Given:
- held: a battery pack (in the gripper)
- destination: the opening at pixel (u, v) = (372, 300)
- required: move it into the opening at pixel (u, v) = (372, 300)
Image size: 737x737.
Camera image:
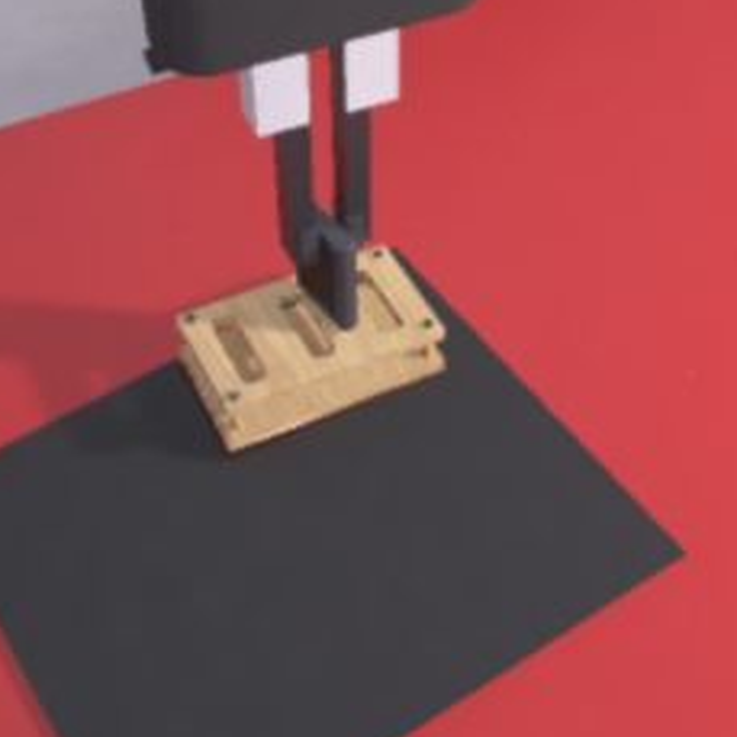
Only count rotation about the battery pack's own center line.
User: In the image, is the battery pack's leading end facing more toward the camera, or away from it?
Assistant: away

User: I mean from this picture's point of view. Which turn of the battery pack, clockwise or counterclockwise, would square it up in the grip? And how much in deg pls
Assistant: clockwise, 12°

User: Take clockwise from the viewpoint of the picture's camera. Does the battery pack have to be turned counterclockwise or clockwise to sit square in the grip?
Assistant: clockwise
